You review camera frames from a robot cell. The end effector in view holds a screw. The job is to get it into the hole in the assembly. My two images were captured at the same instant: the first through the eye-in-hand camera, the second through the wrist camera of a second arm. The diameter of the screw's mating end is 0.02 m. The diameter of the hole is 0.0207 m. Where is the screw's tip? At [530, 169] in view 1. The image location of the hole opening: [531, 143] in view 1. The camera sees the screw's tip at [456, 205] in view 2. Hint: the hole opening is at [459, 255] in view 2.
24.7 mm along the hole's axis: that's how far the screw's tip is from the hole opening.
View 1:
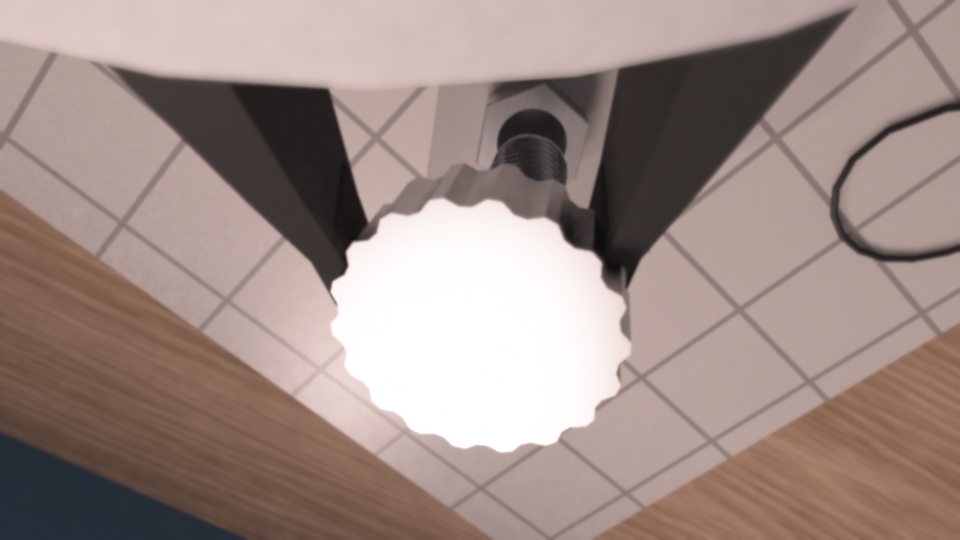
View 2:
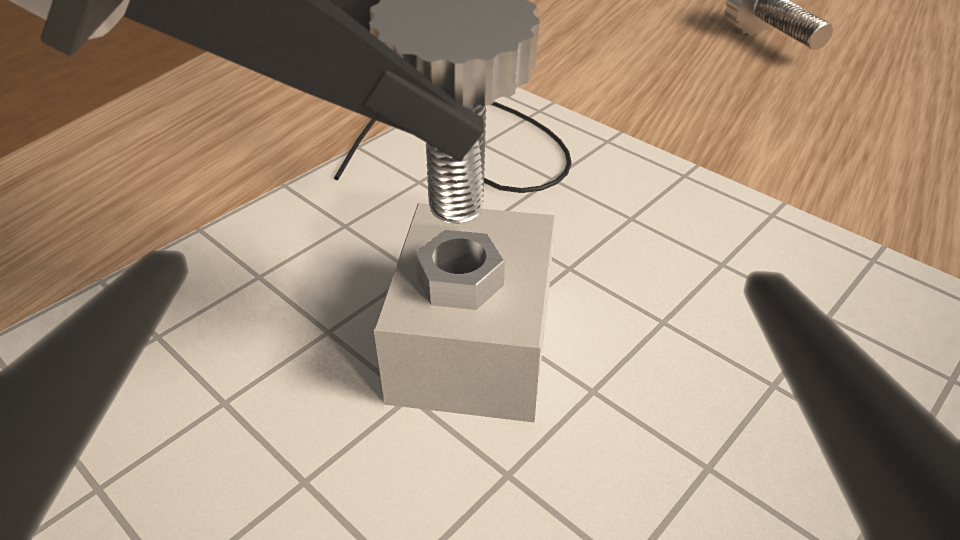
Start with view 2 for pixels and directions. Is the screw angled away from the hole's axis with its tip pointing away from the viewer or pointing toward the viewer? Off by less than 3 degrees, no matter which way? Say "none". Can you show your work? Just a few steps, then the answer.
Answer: If it were straight, the screw would be seen about 53° from end-on
It's seen about 46° from end-on
Its rear end leans 53 - 46 = 7° toward the viewer, so its tip points away from the viewer
Answer: away
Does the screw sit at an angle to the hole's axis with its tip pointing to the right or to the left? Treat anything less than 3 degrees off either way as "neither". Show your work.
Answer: Tip at [456, 205]
50 mm back along its center line: [455, 89]
If it were straight, that would be at [452, 78]
The difference has a component of 2.7 px to the right
At about 3.21 px/mm, that's 2.7 / 3.21 = 0.8 mm
Its rear end leans asin(0.8 / 50) = 1° that way, so its tip points to the left
Answer: neither
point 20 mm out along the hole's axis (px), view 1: [532, 166]
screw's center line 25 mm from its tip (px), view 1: [517, 209]
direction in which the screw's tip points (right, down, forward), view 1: [0.18, -0.49, 0.85]
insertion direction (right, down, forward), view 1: [0.06, -0.48, 0.88]
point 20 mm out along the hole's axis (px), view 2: [458, 214]
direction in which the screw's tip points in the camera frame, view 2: [-0.02, 0.65, 0.76]
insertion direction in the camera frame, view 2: [0.00, 0.74, 0.67]
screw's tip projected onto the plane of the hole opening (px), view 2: [457, 257]
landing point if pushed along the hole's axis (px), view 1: [529, 141]
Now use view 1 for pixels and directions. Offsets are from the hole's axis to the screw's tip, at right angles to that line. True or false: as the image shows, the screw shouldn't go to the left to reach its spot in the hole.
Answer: True
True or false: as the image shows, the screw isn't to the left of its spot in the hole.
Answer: False
